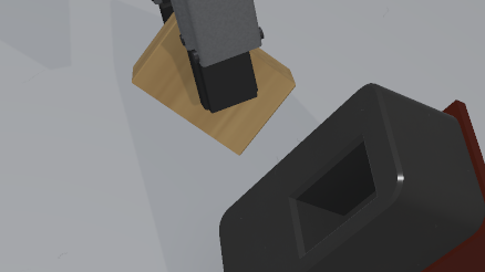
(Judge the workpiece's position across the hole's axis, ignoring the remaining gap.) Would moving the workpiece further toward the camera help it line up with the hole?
Yes

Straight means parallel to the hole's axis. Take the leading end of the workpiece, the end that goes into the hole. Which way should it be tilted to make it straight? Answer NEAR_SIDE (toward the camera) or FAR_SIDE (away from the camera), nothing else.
FAR_SIDE

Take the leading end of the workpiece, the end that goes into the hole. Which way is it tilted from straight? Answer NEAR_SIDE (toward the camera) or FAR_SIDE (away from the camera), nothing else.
NEAR_SIDE

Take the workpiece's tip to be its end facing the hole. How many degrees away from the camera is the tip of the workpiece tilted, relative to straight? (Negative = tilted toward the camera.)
-15°

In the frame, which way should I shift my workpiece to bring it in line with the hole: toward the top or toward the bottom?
bottom

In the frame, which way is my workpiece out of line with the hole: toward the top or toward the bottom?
top

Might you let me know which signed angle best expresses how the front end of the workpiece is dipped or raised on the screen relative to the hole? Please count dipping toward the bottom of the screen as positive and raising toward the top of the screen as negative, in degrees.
+14°

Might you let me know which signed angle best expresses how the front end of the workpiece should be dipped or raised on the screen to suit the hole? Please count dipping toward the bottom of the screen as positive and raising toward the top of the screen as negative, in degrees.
-14°
